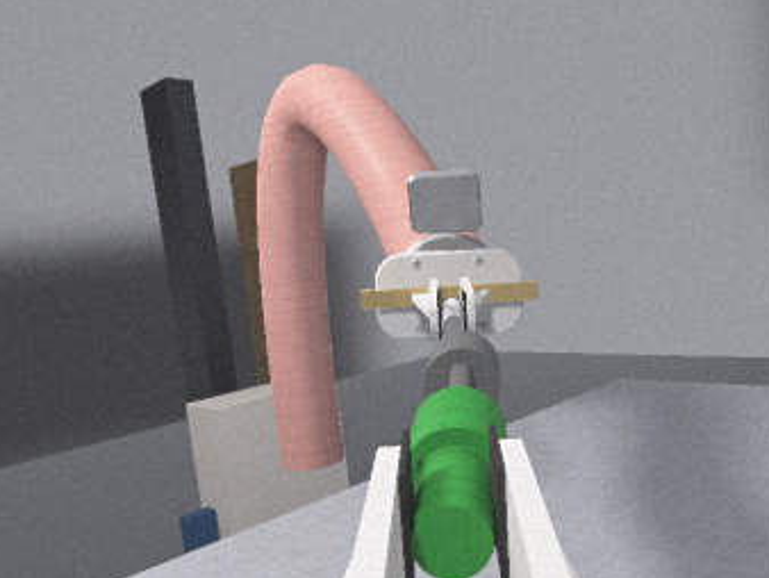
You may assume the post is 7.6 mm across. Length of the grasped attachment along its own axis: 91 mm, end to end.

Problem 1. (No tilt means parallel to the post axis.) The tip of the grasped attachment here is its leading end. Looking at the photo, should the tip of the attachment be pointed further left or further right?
It should be pointed further left.
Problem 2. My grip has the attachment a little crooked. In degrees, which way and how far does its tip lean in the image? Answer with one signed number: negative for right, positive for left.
-3°
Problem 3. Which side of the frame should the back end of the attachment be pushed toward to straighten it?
Right
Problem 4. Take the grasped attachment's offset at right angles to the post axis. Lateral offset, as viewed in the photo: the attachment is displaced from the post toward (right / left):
Right
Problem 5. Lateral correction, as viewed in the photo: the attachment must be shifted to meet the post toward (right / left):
Left
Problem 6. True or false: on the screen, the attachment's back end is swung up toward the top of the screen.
False
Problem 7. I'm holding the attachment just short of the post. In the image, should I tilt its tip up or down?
Down
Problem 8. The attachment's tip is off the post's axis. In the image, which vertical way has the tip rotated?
Up
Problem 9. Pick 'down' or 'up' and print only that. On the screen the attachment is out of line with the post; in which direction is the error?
down
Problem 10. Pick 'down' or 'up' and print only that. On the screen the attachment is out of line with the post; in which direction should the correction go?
up
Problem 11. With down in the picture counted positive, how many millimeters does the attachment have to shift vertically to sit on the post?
-2.2 mm
